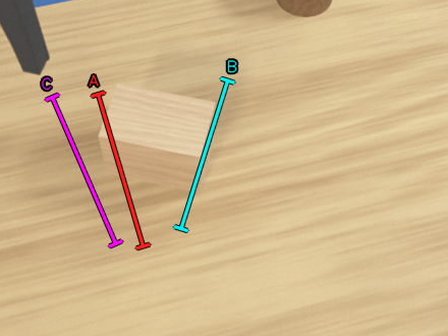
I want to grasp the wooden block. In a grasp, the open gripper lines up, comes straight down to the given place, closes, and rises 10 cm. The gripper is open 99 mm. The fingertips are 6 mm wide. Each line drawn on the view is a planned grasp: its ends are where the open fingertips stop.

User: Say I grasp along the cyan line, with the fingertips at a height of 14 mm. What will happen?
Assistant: It's held firmly, and lifts cleanly.
